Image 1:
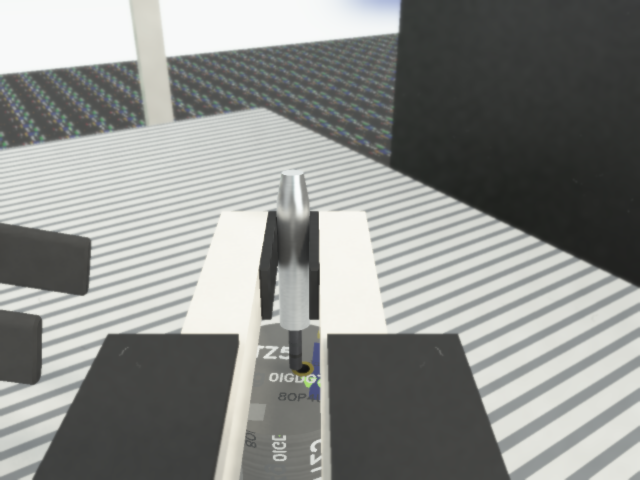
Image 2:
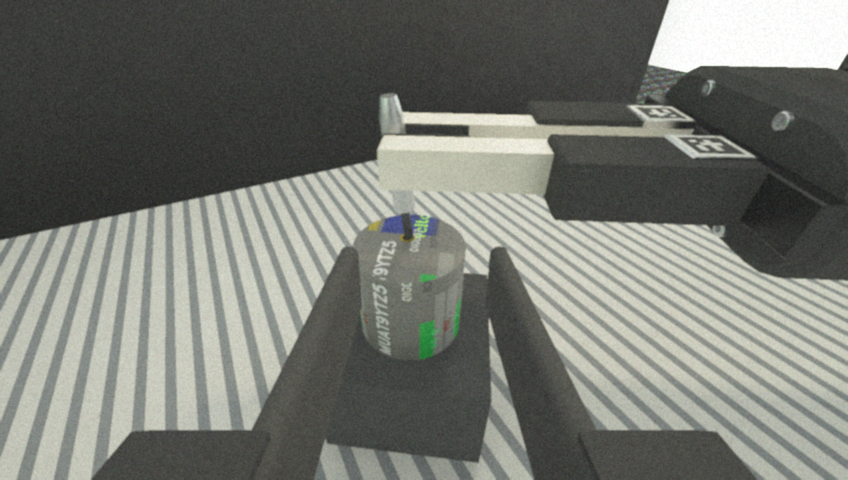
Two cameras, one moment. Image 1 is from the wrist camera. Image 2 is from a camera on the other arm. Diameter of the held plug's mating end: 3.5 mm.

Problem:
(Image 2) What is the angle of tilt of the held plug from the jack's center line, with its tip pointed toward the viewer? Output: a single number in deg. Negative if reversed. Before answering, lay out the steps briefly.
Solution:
Tip at (409, 238)
50 mm back along its center line: (390, 109)
If it were straight, that would be at (406, 109)
The difference has a component of 0.4 px away from the viewer
At about 0.95 px/mm, that's 0.4 / 0.95 = 0.4 mm
Its top leans asin(0.4 / 50) = 0° that way
Answer: 0

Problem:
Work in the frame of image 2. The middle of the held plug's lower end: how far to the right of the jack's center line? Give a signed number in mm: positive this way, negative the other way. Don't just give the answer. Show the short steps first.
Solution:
Tip at (409, 238), jack at (407, 237)
Gap along the axis ≈ 1.1 mm
Pushed straight in, it lands at (409, 240)
Its miss has a component of 1.8 px to the right
Scale that way ≈ 2.51 px/mm
Offset = 1.8 / 2.51 = 0.7 mm
Answer: 0.7

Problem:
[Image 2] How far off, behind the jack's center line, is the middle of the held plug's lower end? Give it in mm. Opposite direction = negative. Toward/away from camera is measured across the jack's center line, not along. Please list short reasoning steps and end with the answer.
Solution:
Image 2: tip at (409, 238), jack at (407, 237)
Image 1: tip at (295, 367), jack at (302, 368)
Let g be the gap along the axis, d the offset away from image 2's camera, and s the offset to the right in image 2
s ≈ 0.7 mm
In image 2 it looks -0.2 mm out along the axis: 0.81 g + 0.58 d = -0.2
In image 1 it looks -1.9 mm across the axis (right is positive): 1.0 d + 0.07 s = -1.9
Solving: g = 1.1 mm, d = -1.9 mm
Answer: -1.9
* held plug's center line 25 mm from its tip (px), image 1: (294, 284)
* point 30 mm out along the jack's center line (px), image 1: (301, 274)
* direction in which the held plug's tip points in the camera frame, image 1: [0.00, 0.93, 0.37]
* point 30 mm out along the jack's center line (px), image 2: (405, 168)
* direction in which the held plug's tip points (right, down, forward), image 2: [0.10, 0.81, 0.58]
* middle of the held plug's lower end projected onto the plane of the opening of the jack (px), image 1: (295, 371)
